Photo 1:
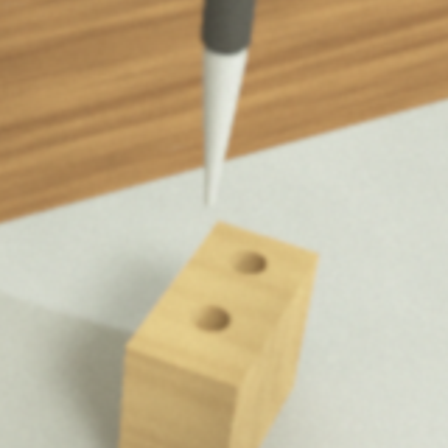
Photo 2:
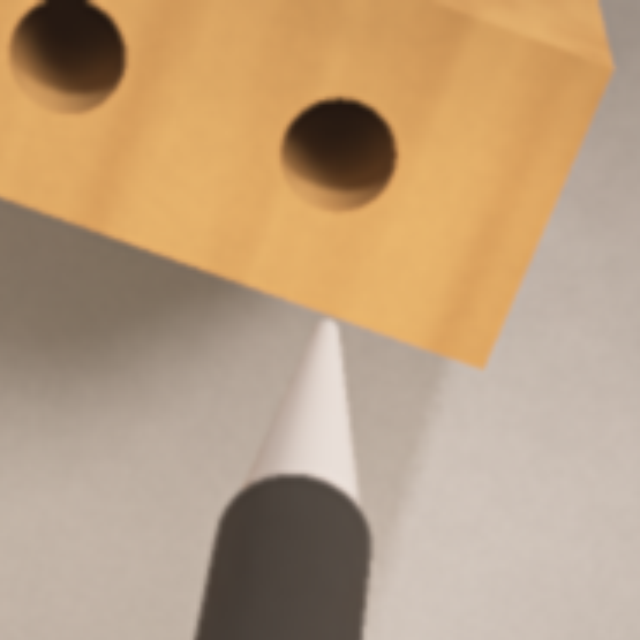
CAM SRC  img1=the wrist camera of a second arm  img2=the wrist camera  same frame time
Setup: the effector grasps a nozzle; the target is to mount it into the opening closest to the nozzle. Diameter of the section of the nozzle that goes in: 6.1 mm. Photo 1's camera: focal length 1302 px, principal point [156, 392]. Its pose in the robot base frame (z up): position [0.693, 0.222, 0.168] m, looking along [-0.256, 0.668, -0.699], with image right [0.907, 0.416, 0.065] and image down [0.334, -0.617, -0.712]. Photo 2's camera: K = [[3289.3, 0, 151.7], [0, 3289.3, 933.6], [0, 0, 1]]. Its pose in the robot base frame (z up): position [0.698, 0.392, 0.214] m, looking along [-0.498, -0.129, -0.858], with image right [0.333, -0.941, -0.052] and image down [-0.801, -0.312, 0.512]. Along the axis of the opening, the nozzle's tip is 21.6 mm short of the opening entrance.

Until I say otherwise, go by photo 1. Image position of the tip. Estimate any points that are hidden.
[208, 204]
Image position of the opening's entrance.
[210, 318]
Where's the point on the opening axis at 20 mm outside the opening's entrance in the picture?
[223, 217]
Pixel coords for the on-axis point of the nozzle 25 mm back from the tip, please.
[224, 49]
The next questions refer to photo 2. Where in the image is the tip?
[326, 330]
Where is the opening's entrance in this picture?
[338, 155]
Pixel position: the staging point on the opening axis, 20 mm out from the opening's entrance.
[337, 275]
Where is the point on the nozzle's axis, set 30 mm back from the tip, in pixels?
[287, 581]
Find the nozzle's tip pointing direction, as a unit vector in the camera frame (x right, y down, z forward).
[0.10, -0.52, 0.85]
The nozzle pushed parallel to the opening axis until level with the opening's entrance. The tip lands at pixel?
[328, 195]
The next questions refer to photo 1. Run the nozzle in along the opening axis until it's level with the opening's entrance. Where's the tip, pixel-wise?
[196, 314]
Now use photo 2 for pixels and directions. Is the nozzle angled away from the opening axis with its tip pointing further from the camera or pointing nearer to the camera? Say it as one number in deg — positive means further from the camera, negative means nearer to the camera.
-1
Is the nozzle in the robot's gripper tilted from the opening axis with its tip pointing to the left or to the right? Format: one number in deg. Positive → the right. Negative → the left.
+3
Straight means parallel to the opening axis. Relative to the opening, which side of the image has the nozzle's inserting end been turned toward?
Right
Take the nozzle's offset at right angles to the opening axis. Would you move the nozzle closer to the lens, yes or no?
Yes
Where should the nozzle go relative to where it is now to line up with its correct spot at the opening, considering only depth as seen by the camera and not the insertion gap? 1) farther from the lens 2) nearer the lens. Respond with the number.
2
